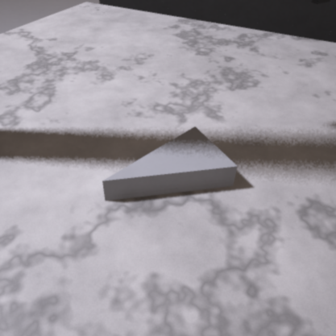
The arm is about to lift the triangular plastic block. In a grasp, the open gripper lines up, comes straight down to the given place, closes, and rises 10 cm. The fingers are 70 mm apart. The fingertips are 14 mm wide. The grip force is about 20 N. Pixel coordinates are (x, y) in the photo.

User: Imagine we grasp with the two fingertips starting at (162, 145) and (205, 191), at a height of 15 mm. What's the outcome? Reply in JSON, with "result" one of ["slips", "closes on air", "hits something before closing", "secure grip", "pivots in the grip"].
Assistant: {"result": "secure grip"}
